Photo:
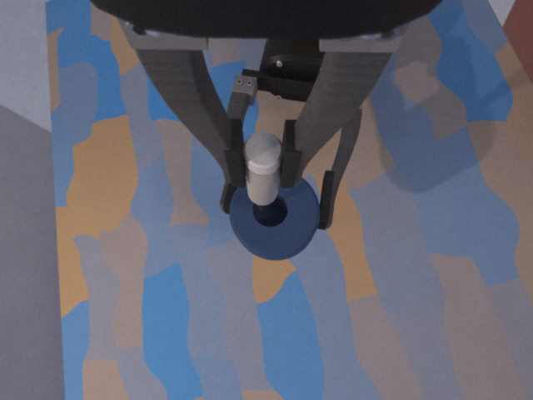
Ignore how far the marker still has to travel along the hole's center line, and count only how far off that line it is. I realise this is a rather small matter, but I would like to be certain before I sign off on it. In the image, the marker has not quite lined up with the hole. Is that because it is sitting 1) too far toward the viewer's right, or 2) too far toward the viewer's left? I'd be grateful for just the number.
2

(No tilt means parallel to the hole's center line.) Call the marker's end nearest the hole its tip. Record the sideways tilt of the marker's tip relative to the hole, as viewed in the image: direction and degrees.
Left, 3°

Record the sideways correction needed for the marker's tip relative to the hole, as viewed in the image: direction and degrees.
Right, 3°

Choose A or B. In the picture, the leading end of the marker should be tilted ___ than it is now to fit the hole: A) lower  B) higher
B
